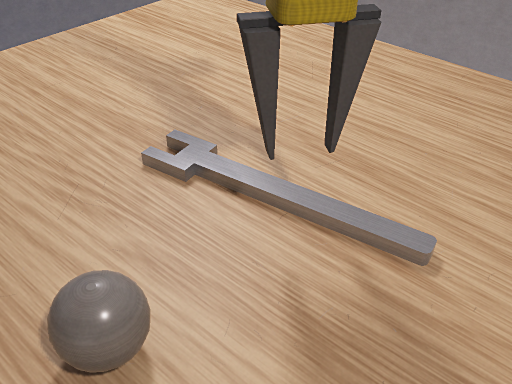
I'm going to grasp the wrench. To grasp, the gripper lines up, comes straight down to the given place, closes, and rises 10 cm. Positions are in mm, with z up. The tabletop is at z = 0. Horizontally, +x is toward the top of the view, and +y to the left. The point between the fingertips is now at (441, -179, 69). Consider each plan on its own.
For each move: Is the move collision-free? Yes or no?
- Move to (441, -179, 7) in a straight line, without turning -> No
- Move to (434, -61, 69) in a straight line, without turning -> Yes
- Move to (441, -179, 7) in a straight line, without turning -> No
